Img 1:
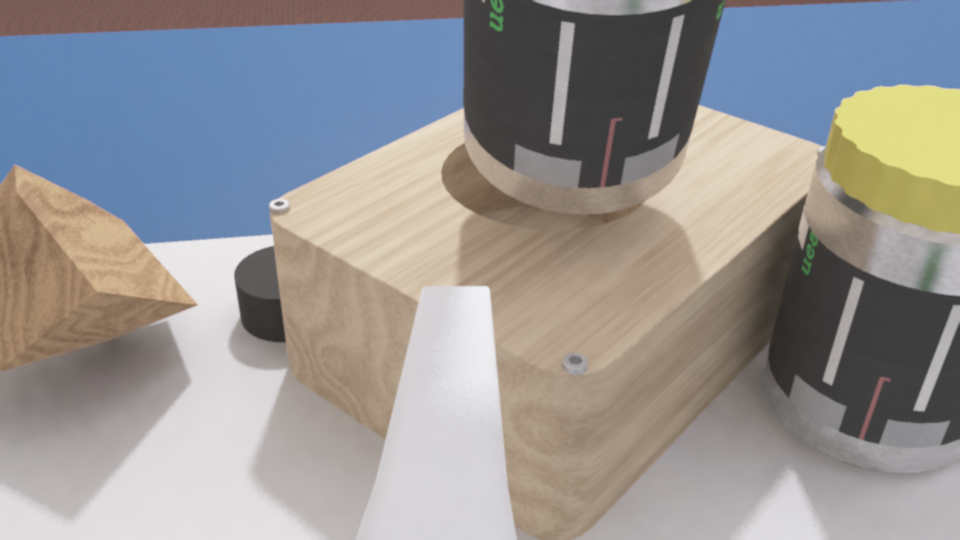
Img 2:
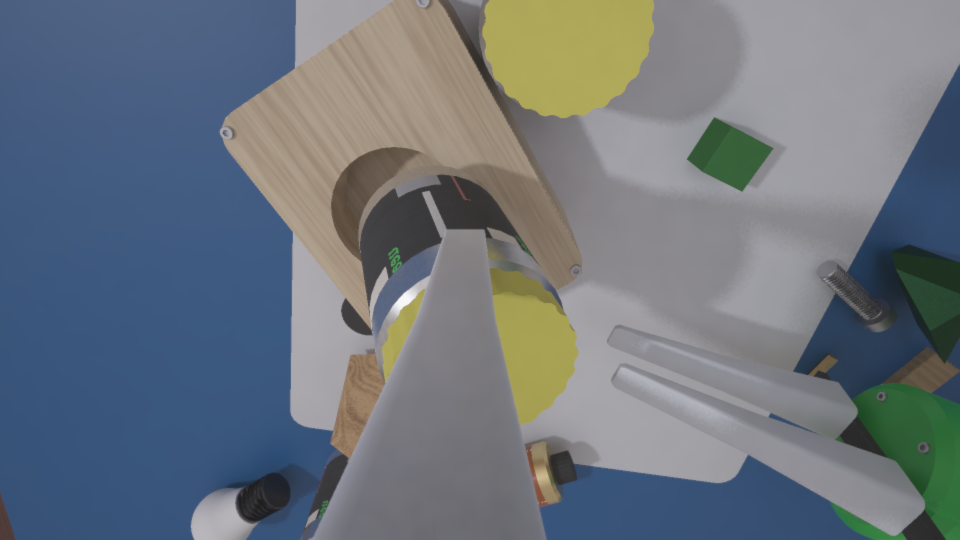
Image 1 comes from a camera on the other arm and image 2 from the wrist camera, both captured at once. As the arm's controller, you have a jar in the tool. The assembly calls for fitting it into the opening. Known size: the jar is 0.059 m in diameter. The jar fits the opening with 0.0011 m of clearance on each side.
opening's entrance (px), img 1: (546, 173)
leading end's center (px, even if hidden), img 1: (574, 136)
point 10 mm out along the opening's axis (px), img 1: (548, 142)
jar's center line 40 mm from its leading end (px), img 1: (590, 11)
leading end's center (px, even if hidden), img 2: (430, 231)
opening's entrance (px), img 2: (399, 214)
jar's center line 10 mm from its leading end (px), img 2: (434, 242)
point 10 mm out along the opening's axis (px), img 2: (395, 223)
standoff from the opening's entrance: 19.4 mm
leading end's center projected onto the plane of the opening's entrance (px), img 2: (434, 214)
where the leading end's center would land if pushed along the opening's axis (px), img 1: (568, 200)
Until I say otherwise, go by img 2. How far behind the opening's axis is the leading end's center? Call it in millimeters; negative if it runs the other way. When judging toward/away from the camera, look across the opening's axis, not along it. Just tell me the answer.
-5.6
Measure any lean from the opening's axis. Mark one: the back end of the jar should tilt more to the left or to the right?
left
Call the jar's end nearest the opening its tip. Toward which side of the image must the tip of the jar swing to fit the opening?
Right
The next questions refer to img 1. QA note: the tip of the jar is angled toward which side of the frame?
Left
